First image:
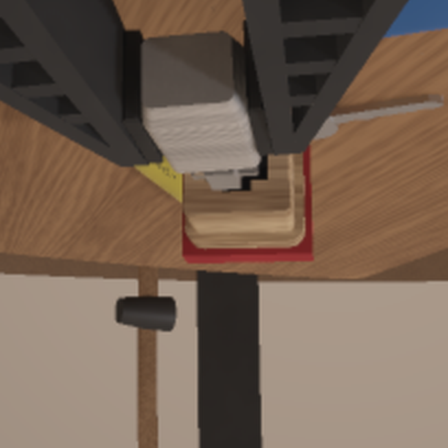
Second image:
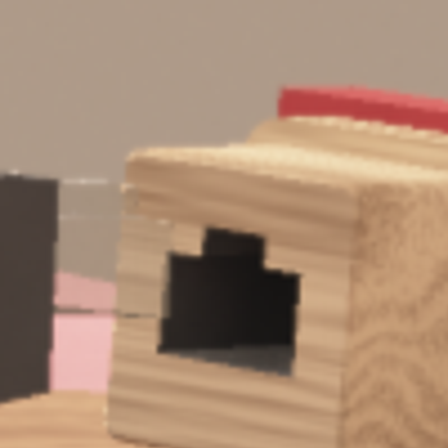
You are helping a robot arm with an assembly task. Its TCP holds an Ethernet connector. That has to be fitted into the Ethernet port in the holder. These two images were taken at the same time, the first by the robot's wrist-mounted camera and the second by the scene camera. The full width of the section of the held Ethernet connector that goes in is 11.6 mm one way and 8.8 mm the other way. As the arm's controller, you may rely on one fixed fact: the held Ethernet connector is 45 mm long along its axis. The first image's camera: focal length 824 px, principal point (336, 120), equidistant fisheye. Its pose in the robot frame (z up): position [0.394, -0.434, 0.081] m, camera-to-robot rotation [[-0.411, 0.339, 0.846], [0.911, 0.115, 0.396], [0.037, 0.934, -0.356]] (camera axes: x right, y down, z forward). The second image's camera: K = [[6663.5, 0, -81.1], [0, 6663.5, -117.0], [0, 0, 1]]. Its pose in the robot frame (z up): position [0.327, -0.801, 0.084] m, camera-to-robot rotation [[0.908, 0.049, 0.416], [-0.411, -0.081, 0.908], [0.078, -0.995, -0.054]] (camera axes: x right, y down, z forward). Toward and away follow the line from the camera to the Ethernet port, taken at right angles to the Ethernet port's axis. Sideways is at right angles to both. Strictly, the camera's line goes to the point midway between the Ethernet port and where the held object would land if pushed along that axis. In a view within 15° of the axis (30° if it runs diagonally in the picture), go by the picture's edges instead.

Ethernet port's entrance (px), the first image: (236, 162)
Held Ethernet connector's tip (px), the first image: (225, 160)
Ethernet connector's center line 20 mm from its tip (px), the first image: (211, 126)
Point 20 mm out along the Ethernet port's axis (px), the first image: (224, 127)
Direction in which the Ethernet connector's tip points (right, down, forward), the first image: [-0.02, 0.31, 0.95]
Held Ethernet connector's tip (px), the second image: (107, 262)
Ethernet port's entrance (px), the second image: (228, 313)
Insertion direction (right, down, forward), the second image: [0.67, 0.01, 0.75]
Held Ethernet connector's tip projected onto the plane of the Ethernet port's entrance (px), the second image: (238, 256)
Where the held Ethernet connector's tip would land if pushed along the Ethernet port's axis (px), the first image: (233, 182)

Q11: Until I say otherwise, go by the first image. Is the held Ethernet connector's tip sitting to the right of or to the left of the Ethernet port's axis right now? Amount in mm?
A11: Left, 1.8 mm

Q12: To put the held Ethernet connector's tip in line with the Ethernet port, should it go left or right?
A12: Right

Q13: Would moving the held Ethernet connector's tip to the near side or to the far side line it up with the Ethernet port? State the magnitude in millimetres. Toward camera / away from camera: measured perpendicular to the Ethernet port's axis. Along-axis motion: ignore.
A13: Far side, 3.7 mm

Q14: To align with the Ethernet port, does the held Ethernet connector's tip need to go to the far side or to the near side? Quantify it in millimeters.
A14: Far side, 3.7 mm

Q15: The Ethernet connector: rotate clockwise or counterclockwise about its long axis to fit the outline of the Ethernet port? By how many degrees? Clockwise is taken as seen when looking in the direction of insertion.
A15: Clockwise, 3 deg

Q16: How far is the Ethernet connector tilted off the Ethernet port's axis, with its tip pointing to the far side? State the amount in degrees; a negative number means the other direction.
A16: 3
